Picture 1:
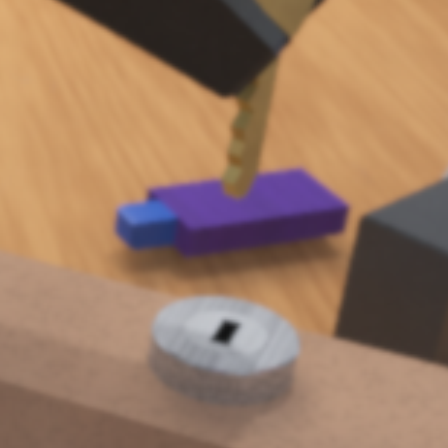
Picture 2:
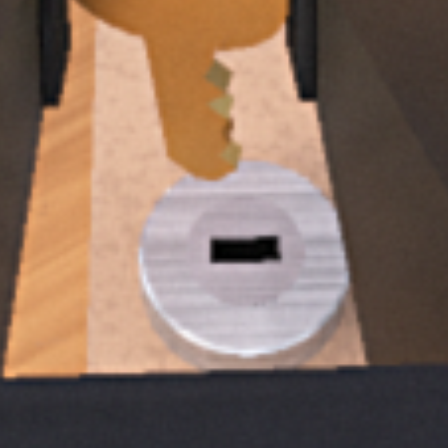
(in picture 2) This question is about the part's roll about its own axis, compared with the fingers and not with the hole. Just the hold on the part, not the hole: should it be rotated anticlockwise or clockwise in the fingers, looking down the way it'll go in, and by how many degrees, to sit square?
Anticlockwise, 16°
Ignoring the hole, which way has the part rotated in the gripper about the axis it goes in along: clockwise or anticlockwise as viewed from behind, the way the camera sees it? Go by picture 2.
clockwise
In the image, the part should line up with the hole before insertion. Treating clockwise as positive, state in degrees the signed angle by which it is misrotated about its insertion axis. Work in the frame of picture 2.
+16°
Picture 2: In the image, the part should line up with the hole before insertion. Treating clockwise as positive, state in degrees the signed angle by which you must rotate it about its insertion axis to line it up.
-16°
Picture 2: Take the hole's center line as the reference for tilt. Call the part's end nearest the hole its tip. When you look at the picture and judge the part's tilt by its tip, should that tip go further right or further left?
The tip should go further left.
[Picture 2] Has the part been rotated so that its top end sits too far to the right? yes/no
no
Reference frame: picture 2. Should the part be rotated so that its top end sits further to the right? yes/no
yes
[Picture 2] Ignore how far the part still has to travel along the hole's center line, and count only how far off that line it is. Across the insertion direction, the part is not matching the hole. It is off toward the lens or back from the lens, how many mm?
Toward the lens, 3.3 mm.
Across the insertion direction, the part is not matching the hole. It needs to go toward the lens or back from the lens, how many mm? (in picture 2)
Back from the lens, 3.3 mm.
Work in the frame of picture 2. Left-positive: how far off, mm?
3.9 mm
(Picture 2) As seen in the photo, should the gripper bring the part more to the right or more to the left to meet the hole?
It should bring it more to the right.
